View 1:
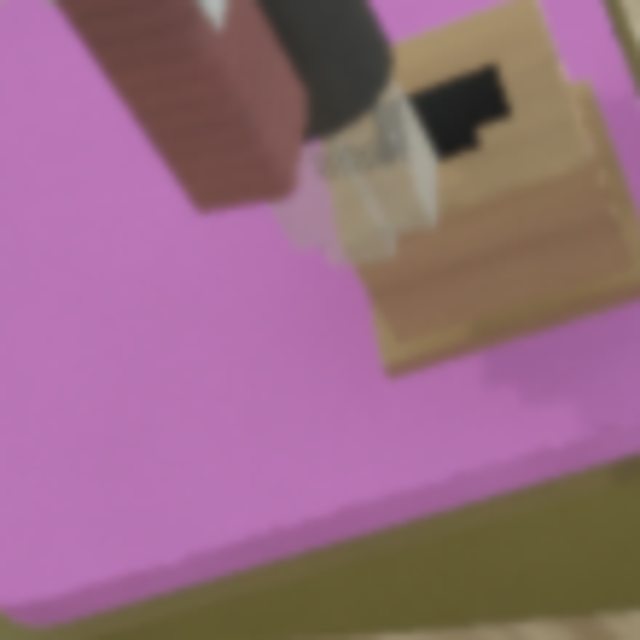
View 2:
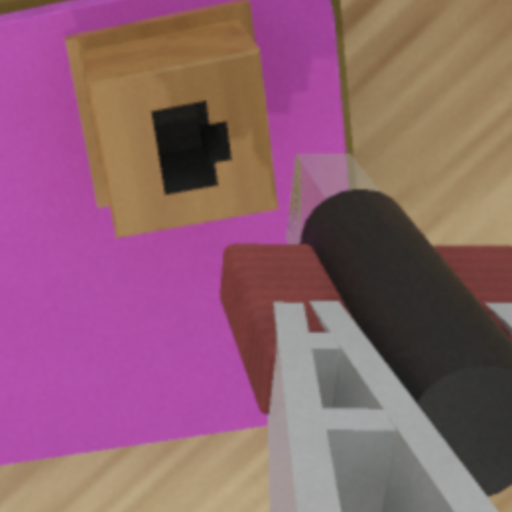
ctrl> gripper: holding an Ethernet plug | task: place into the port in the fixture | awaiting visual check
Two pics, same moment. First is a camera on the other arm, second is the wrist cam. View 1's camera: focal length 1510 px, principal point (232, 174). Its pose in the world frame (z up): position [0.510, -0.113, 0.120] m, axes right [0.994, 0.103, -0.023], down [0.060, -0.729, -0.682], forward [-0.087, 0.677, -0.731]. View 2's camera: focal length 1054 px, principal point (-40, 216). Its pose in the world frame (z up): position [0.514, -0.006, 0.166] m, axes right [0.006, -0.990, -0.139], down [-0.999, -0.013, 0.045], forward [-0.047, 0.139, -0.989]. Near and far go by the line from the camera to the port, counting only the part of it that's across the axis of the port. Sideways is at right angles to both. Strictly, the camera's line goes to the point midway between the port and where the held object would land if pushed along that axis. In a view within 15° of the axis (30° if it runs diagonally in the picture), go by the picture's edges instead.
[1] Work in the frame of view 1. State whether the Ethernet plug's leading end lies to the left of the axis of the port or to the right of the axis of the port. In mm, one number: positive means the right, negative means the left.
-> -9
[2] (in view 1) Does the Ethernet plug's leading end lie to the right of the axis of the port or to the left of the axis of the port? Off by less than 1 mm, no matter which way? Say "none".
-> Left
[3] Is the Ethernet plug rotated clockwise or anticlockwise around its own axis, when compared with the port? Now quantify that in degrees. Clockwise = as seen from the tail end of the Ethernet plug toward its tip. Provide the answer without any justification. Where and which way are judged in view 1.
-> Clockwise, 12 deg
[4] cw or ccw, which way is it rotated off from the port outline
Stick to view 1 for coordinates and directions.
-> cw
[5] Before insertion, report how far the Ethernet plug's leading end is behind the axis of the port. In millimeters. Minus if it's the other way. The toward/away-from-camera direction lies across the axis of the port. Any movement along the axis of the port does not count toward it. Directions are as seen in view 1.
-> -13
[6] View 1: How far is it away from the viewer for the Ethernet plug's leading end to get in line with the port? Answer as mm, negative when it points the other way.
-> +13
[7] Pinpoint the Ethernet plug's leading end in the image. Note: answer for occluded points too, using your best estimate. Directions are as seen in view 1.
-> (367, 208)
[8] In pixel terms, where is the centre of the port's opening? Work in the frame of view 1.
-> (439, 111)
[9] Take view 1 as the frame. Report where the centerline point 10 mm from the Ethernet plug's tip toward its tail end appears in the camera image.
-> (323, 130)
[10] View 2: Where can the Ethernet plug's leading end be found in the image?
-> (316, 196)
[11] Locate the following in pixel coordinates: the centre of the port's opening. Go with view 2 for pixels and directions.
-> (185, 148)
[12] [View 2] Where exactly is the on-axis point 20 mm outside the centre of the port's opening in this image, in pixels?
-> (208, 210)
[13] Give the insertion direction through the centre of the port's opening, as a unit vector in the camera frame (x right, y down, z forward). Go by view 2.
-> [0.06, -0.41, 0.91]
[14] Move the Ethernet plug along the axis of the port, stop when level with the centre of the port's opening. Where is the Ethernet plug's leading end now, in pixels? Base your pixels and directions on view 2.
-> (302, 173)
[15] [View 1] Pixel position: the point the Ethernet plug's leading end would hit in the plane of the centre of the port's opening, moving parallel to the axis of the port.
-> (397, 260)
